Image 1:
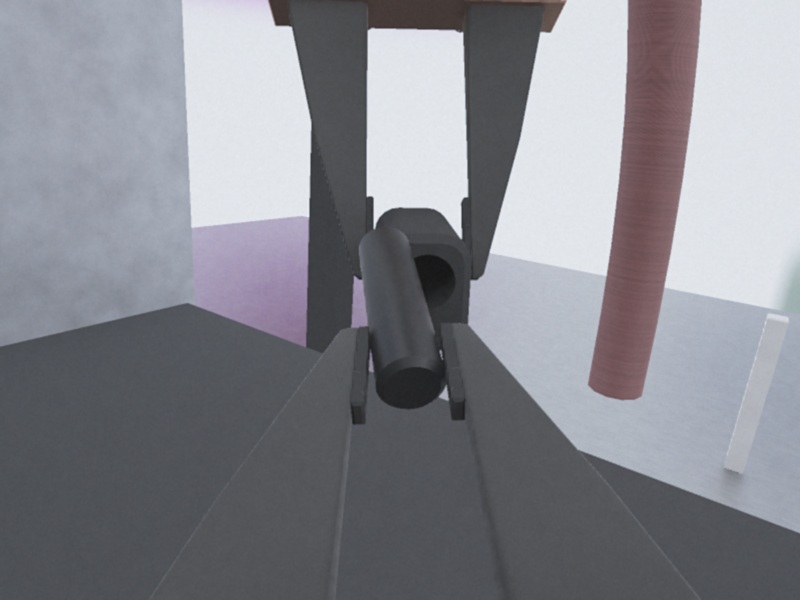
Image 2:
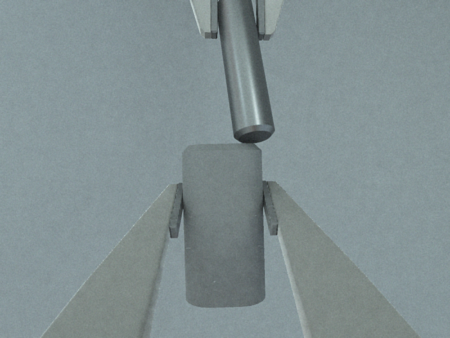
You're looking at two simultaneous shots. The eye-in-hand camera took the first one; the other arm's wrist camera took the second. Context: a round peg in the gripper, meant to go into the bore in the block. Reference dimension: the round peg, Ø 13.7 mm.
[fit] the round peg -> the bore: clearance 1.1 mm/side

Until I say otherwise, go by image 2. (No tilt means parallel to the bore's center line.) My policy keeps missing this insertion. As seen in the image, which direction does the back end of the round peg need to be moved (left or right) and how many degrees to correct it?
Right, 6.0 degrees
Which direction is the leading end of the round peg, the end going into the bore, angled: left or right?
right
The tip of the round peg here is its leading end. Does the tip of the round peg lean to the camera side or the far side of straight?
It leans to the camera side, by 16.5°.
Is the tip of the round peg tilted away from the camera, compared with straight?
No
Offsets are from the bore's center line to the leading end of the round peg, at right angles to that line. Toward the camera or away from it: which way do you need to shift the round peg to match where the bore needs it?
Away
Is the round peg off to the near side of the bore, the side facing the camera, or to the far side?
near
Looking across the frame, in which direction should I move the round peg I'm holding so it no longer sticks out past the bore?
To the left.
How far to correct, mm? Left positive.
12.6 mm
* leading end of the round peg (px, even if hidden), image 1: (383, 247)
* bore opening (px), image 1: (427, 282)
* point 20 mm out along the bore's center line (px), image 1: (434, 305)
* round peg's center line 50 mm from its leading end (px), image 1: (409, 373)
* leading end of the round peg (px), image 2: (254, 137)
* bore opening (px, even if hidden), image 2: (218, 146)
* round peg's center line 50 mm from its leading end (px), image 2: (235, 13)
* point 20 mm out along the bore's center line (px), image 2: (216, 90)
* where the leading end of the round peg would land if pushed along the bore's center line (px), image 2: (254, 142)
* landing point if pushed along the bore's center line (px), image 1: (383, 245)
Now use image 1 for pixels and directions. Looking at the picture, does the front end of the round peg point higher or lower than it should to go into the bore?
higher
